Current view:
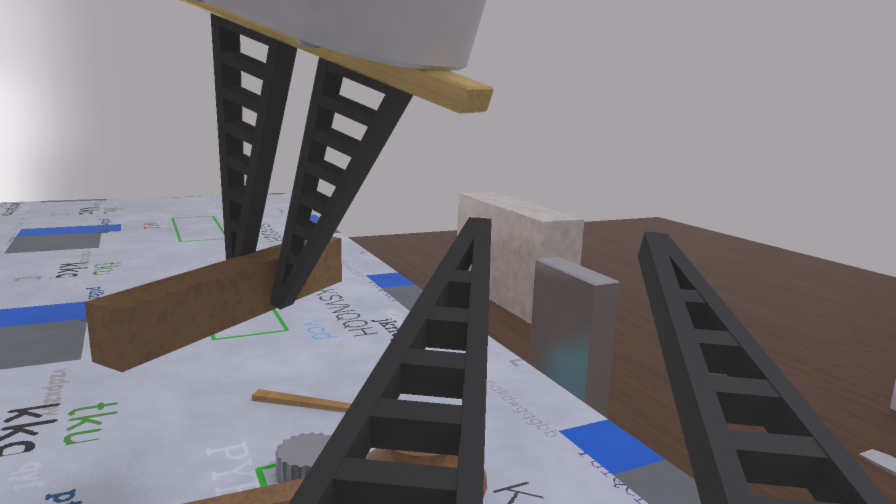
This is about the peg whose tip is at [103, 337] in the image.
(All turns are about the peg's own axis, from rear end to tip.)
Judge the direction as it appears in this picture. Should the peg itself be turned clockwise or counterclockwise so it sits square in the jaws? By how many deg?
clockwise, 17°

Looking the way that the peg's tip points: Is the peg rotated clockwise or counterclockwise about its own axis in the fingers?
clockwise
